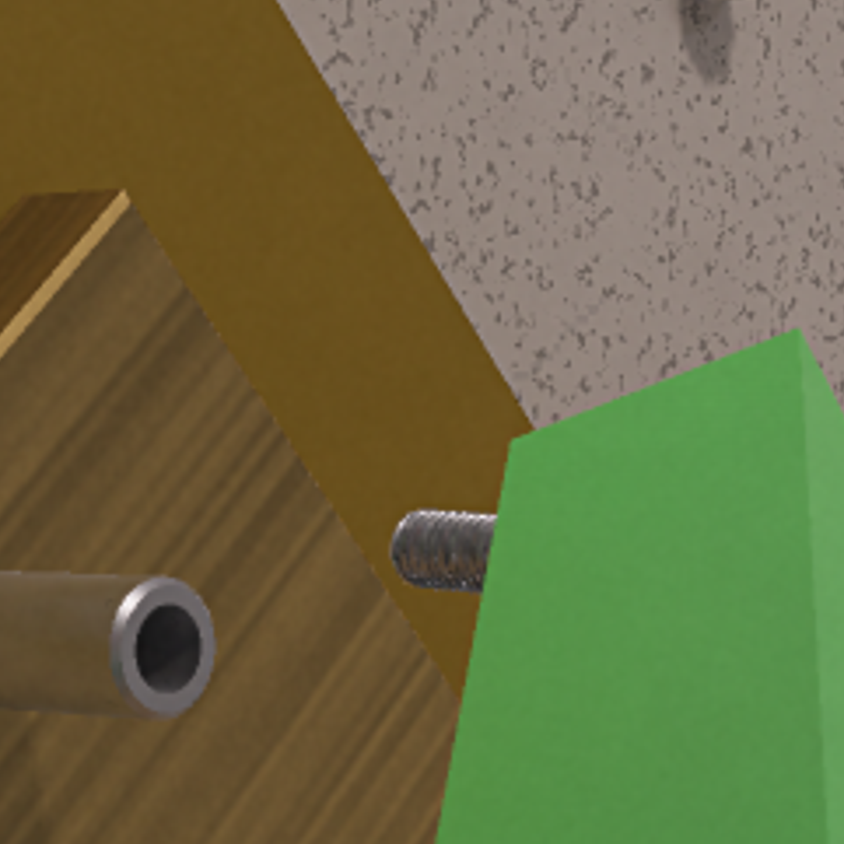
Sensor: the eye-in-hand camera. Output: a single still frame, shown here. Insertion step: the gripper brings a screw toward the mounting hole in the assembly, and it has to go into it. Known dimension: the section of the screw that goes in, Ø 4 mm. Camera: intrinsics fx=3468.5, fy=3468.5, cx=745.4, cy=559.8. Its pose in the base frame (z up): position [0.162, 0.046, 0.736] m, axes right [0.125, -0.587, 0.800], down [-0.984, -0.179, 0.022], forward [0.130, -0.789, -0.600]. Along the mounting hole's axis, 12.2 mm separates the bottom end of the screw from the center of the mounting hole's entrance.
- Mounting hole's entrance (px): [168, 648]
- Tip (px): [418, 548]
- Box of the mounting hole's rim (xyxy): [135, 604, 201, 693]
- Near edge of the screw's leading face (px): [388, 546]
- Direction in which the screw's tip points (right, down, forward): [-0.73, -0.06, 0.68]
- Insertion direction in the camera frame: [-0.80, -0.02, 0.60]
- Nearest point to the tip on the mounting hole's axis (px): [343, 658]
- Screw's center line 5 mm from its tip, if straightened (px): [493, 550]
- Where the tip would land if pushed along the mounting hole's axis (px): [244, 543]

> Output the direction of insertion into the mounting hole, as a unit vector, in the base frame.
[0.00, 0.00, -1.00]

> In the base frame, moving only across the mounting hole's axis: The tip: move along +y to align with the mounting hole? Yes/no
Yes

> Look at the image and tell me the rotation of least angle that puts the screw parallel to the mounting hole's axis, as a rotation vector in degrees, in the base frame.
[6, 3, 0]

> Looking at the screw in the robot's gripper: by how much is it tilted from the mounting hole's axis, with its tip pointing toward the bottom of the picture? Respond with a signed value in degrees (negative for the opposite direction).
-2

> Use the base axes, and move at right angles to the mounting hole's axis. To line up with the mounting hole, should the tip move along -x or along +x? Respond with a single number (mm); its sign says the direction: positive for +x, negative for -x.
-6.3

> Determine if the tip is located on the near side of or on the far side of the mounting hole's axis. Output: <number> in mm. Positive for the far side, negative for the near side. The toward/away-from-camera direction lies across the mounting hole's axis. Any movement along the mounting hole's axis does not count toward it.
+5.1
